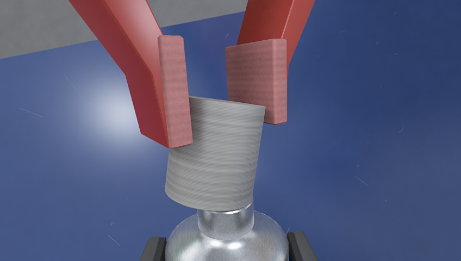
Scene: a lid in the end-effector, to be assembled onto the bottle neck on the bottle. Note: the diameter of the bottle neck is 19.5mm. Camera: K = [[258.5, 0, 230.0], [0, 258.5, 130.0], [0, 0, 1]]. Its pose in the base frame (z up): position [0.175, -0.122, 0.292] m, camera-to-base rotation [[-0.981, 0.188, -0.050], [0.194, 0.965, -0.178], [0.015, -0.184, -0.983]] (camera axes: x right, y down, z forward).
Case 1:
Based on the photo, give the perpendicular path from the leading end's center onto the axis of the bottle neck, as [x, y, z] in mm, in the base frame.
[-5.2, -3.2, -8.7]
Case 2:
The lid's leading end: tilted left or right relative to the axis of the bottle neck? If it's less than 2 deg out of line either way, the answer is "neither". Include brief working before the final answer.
Leading end at [209, 192]
20 mm back along its center line: [217, 126]
If it were straight, that would be at [205, 127]
The difference has a component of 12.1 px right
At about 3.51 px/mm, that's 12.1 / 3.51 = 3.4 mm
Its rear end leans asin(3.4 / 20) = 10° that way, so its leading end points left
Answer: left
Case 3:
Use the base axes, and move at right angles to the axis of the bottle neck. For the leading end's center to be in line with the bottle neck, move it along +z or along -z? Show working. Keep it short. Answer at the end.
Move right ≈ 5.1 mm, along [-0.99, 0.14, -0.04]
Move to the far side ≈ 9.4 mm, along [-0.02, -0.42, -0.91]
z: 5.1 × -0.04 + 9.4 × -0.91 = -8.8 mm
Answer: -z
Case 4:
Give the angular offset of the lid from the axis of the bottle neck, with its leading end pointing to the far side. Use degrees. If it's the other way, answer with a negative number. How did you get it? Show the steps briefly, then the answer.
If it were straight, the lid would be seen about 63° from end-on
It's seen about 69° from end-on
Its rear end leans 69 - 63 = 6° to the far side, so its leading end points to the near side
Answer: -6
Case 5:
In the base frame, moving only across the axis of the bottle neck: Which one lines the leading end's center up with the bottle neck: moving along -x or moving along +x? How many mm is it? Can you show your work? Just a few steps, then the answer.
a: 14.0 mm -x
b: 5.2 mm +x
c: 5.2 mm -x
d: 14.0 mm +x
Move right ≈ 5.1 mm, along [-0.99, 0.14, -0.04]
Move to the far side ≈ 9.4 mm, along [-0.02, -0.42, -0.91]
x: 5.1 × -0.99 + 9.4 × -0.02 = -5.2 mm
Answer: c
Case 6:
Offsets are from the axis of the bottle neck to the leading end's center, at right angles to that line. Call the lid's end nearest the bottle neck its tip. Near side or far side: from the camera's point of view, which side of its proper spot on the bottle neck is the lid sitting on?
Near side
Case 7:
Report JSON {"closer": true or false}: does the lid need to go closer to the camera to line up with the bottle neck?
{"closer": false}
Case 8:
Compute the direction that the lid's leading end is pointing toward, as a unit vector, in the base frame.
[0.31, 0.90, -0.31]
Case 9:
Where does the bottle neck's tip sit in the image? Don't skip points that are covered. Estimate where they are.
[225, 197]
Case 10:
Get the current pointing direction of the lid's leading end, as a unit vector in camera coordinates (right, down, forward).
[-0.13, 0.98, 0.13]
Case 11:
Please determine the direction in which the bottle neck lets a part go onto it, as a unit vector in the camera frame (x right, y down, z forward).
[0.03, 0.97, 0.24]
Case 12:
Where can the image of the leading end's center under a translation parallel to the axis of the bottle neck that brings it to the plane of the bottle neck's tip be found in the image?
[210, 213]
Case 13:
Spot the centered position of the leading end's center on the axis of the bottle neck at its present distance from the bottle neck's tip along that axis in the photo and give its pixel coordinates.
[224, 177]
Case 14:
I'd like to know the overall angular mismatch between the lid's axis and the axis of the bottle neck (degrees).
11
